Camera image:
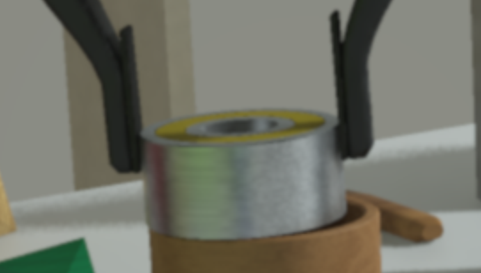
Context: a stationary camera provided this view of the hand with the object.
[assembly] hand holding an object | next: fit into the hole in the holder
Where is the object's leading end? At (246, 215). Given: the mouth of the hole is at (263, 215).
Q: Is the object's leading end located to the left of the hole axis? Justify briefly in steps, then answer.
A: Bottom at (246, 215), hole at (263, 215)
Gap along the axis ≈ 0.5 mm
Pushed straight in, it lands at (246, 217)
Its miss has a component of 17.4 px to the left
Scale that way ≈ 5.04 px/mm
Offset = 17.4 / 5.04 = 3.5 mm
So: yes

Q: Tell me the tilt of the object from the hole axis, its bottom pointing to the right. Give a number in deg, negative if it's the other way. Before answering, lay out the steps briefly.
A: Bottom at (246, 215)
10 mm back along its center line: (242, 166)
If it were straight, that would be at (243, 166)
The difference has a component of 0.6 px to the left
At about 5.07 px/mm, that's 0.6 / 5.07 = 0.1 mm
Its top leans asin(0.1 / 10) = 1° that way, so its bottom points to the right
So: 1

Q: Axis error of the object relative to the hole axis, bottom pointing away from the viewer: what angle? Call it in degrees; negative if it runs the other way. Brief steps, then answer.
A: If it were straight, the object would be seen about 78° from end-on
It's seen about 77° from end-on
Its top leans 78 - 77 = 1° toward the viewer, so its bottom points away from the viewer
So: 1
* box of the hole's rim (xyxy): [162, 194, 364, 237]
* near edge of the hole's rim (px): (265, 237)
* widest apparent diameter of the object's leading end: 200 px
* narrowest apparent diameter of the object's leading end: 43 px
